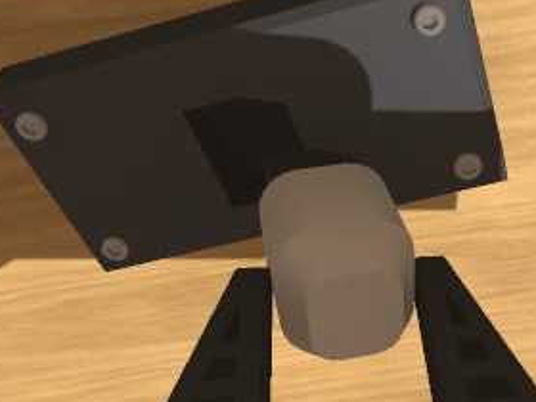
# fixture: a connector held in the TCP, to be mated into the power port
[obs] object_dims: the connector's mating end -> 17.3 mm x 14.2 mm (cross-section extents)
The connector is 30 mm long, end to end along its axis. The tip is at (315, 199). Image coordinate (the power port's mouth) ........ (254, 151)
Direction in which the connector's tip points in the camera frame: [-0.27, -0.61, 0.75]
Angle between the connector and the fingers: 10 degrees
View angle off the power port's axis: 33 degrees
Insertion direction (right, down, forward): [-0.02, -0.69, 0.72]
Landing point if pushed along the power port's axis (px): (316, 190)
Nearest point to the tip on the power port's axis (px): (252, 159)
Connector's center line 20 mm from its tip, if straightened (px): (304, 283)
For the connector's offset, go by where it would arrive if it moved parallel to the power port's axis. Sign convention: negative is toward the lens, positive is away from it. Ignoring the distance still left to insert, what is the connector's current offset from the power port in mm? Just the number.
4.7
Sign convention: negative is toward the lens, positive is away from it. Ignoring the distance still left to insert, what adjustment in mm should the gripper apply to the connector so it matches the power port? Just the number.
-4.7
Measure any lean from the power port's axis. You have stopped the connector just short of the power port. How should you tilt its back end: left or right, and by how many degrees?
Left, 13°
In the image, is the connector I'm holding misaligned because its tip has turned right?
No
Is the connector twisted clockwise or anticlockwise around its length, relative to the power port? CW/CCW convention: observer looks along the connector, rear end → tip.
Clockwise
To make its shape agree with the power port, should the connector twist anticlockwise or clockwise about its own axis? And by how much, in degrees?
16 degrees anticlockwise
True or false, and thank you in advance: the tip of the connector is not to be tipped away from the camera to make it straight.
True
